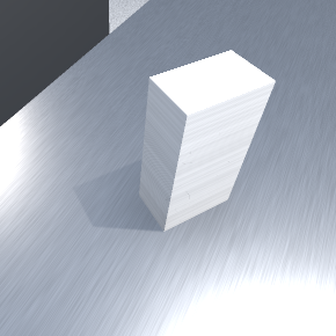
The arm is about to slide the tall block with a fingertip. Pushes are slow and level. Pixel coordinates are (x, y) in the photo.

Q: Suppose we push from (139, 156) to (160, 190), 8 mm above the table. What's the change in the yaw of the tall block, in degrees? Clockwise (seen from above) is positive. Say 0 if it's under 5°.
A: -24

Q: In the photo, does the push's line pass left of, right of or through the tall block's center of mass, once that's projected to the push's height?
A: Left of it

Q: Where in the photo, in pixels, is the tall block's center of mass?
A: (194, 148)

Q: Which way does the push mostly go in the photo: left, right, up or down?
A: down
